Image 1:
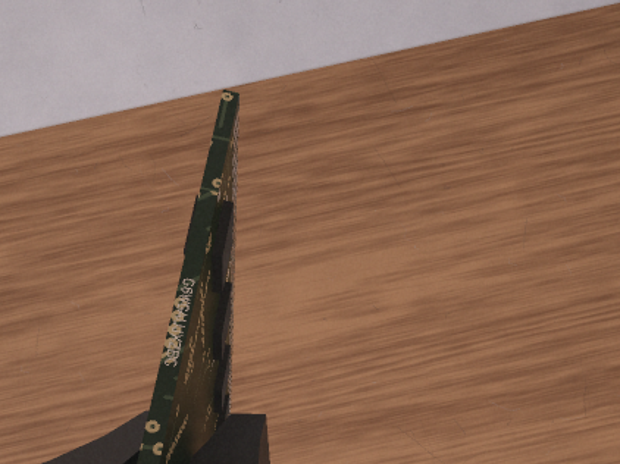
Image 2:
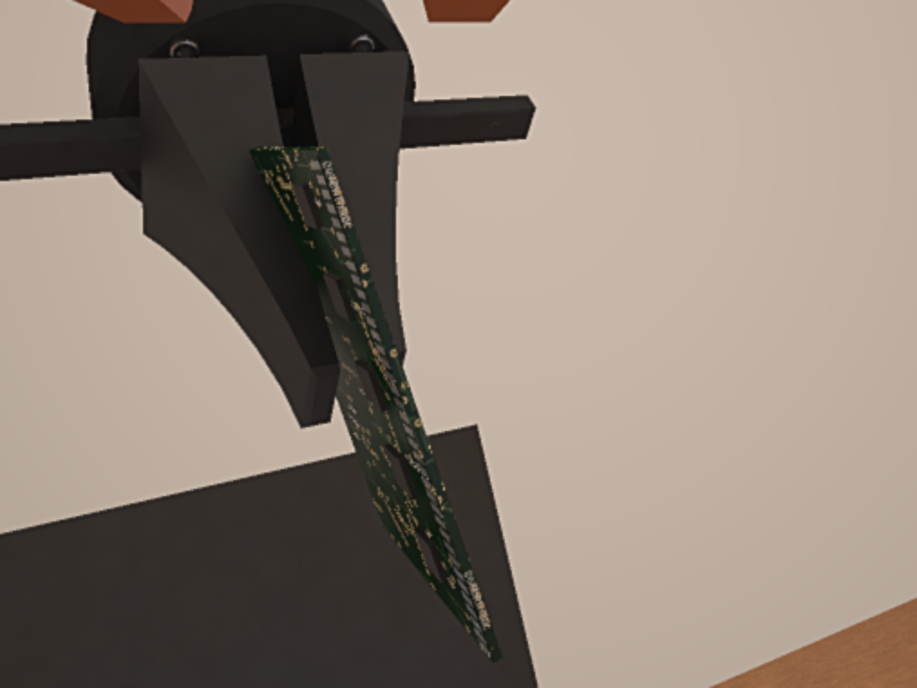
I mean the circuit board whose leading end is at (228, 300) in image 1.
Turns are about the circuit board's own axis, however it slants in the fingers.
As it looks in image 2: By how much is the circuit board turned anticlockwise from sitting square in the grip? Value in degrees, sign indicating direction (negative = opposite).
+15.1

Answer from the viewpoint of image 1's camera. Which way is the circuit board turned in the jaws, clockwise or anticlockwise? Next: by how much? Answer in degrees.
15.1° clockwise

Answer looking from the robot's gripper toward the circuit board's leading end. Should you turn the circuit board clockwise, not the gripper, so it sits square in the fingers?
no
